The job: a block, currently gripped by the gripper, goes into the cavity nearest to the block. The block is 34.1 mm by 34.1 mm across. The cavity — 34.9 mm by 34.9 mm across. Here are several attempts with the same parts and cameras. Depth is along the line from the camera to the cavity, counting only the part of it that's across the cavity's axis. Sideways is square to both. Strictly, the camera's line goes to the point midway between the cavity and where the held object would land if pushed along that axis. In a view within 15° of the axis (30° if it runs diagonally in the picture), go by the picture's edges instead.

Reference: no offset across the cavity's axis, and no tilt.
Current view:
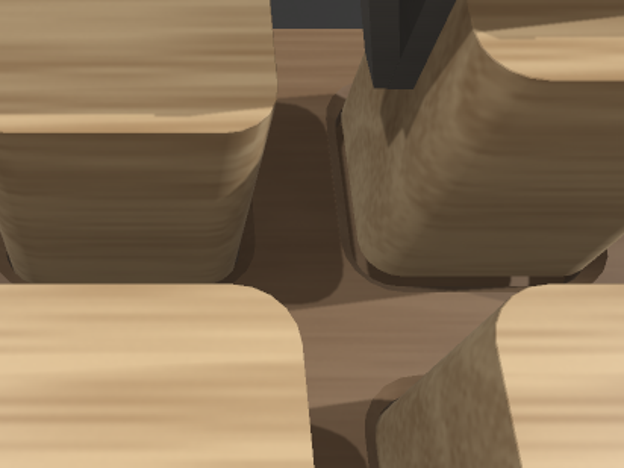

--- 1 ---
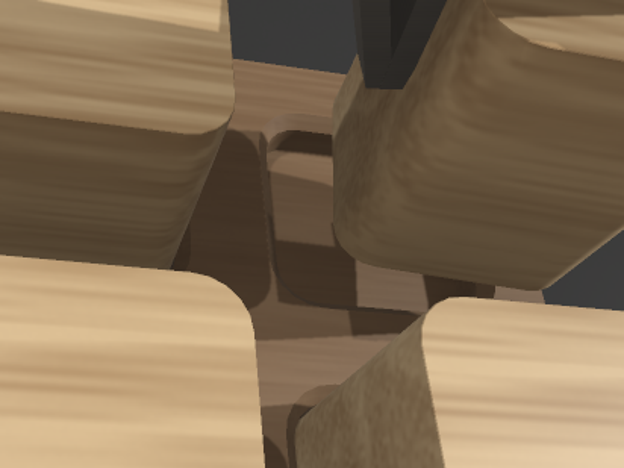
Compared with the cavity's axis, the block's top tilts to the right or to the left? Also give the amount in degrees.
left, 3°
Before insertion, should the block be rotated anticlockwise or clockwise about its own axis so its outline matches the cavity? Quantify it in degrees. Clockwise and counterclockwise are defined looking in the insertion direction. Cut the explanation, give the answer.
anticlockwise, 6°
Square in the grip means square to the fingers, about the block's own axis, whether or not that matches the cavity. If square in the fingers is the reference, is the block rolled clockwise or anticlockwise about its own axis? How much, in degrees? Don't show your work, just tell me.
clockwise, 6°
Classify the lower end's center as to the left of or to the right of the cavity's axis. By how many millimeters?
right, 5.2 mm
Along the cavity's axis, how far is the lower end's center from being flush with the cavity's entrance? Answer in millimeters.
11.4 mm

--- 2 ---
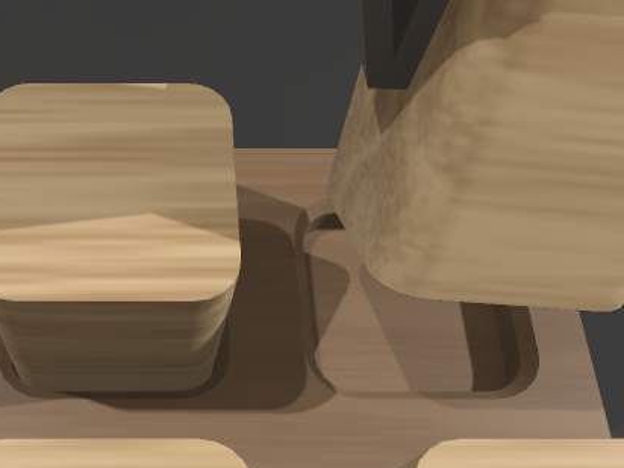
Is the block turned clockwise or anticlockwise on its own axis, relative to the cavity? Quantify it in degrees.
0°
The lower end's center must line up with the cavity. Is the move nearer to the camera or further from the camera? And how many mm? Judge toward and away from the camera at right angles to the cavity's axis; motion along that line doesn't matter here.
further, 2.5 mm
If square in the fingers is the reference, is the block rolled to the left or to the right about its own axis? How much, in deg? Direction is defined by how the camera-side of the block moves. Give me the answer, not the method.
right, 2°
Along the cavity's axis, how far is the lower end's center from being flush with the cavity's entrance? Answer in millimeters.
21.0 mm

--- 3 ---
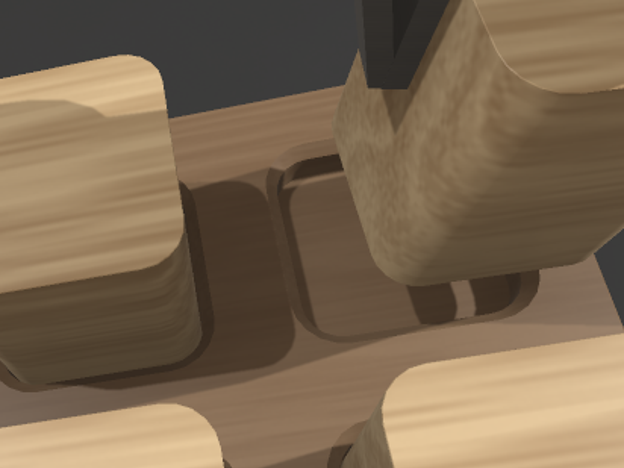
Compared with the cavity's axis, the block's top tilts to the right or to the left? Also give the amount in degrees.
right, 7°
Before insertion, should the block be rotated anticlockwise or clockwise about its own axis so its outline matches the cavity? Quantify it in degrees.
clockwise, 2°
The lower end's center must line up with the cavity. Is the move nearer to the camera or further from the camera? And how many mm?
nearer, 4.9 mm
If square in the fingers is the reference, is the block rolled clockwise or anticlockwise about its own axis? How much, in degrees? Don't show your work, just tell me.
anticlockwise, 9°
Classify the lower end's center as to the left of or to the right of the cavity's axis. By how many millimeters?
right, 6.2 mm
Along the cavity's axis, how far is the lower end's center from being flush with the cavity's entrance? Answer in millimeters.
10.0 mm

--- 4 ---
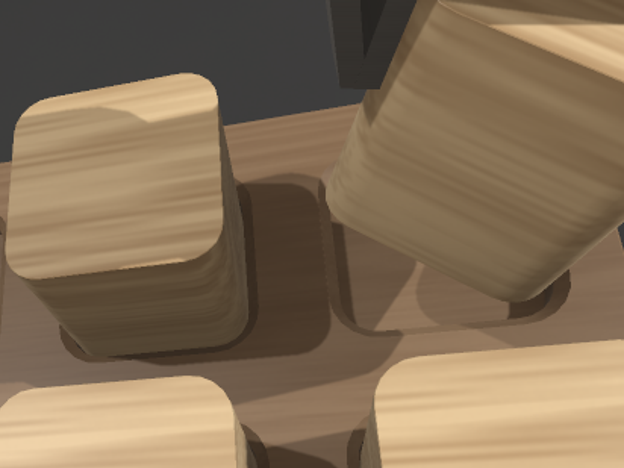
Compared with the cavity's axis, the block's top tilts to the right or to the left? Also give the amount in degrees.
right, 13°
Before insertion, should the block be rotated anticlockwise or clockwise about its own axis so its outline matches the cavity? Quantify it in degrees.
anticlockwise, 32°
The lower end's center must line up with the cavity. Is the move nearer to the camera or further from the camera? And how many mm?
further, 1.6 mm
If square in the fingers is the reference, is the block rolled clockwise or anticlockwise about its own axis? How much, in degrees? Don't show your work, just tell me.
clockwise, 32°
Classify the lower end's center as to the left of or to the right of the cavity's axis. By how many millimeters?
right, 1.6 mm
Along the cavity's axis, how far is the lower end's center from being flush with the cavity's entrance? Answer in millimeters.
19.1 mm

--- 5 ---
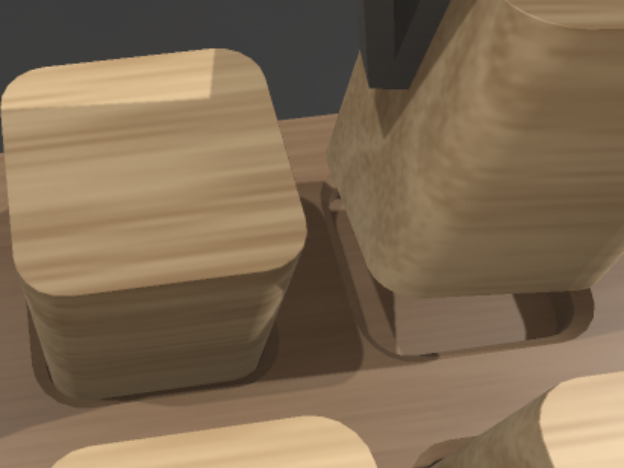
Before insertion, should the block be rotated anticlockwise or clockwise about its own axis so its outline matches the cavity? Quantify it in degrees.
anticlockwise, 3°
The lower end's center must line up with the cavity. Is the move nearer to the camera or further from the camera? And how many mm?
further, 3.5 mm
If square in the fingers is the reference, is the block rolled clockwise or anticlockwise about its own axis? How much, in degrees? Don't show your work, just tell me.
anticlockwise, 6°
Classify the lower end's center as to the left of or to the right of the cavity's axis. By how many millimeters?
left, 3.2 mm
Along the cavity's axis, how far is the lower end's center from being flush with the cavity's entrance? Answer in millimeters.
12.1 mm

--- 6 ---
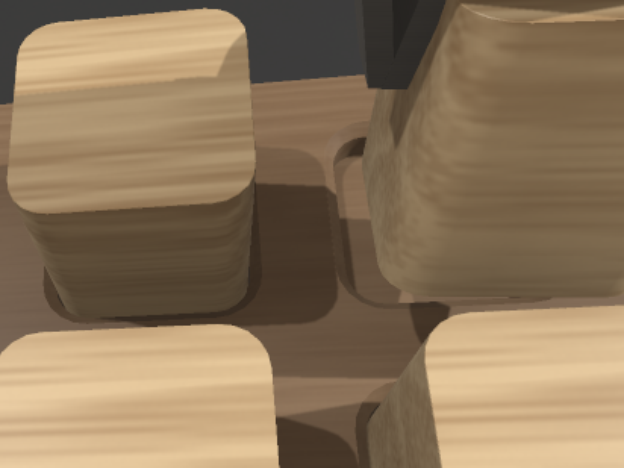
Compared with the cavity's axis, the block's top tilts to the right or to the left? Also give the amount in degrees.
left, 7°
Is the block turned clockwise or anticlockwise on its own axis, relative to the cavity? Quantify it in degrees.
clockwise, 3°
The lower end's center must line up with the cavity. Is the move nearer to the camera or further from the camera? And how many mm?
further, 9.3 mm
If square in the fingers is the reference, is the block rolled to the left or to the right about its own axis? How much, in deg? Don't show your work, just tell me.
left, 5°
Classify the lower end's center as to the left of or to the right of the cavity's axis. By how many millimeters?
right, 6.4 mm
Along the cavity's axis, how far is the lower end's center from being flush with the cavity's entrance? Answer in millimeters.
15.1 mm

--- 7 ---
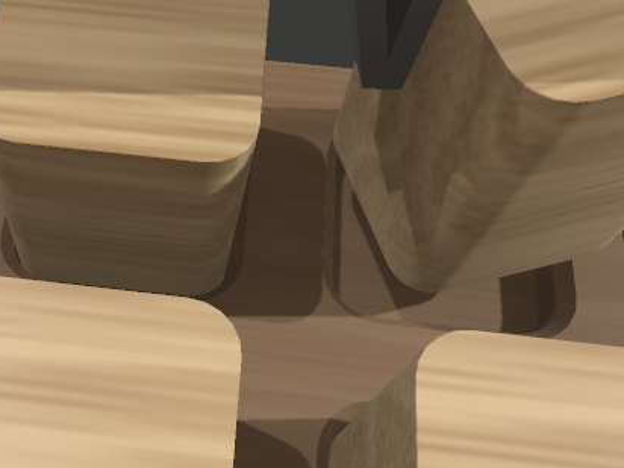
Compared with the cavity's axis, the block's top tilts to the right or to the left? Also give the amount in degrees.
left, 2°
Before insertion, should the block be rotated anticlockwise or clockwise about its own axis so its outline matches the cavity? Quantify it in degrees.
clockwise, 22°
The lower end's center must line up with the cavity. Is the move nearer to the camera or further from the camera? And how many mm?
nearer, 2.4 mm
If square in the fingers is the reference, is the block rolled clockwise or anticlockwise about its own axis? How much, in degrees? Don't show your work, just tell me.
anticlockwise, 14°
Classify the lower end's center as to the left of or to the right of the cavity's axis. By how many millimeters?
left, 1.5 mm
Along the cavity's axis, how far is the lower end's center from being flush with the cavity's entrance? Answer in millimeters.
7.8 mm
